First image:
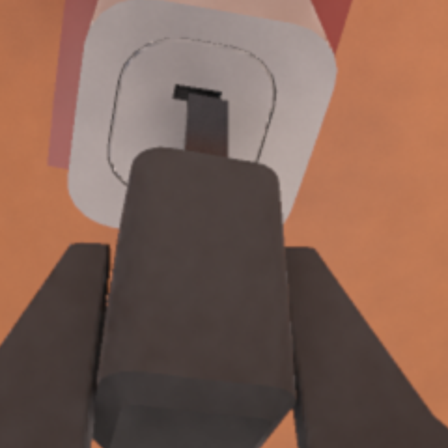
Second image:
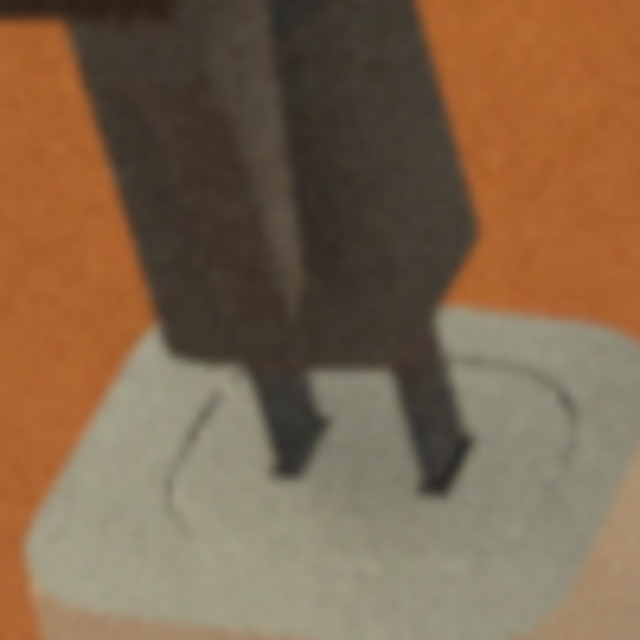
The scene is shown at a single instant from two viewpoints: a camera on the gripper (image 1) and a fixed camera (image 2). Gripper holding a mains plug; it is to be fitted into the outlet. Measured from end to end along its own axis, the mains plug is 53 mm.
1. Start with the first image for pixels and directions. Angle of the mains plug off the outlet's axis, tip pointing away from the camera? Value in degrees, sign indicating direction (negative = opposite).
-7
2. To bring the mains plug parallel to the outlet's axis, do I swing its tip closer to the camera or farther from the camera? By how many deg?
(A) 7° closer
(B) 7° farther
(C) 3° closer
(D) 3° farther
B
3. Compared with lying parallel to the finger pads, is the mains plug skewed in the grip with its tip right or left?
Right
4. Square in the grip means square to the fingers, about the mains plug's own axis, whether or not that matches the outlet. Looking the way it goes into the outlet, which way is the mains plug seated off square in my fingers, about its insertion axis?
Clockwise
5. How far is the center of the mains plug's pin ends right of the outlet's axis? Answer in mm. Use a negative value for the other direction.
1.6
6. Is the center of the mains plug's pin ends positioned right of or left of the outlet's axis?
Right
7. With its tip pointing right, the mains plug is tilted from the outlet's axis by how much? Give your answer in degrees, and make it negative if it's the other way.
3
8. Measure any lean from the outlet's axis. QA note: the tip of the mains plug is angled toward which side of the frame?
Right
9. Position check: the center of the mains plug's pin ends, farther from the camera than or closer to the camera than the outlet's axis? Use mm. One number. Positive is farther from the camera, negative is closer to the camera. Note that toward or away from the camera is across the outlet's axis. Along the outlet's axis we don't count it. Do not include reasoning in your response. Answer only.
-0.5
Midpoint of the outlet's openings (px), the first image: (189, 127)
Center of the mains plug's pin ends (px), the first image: (199, 128)
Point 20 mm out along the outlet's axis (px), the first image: (190, 206)
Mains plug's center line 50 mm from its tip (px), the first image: (185, 417)
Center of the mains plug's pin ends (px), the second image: (374, 458)
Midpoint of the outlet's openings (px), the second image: (373, 455)
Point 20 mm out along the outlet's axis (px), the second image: (344, 268)
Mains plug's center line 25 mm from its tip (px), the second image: (302, 215)
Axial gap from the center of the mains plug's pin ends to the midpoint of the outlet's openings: 1.1 mm
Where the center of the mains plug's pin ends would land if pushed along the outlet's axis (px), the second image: (375, 468)
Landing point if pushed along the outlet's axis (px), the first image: (199, 125)
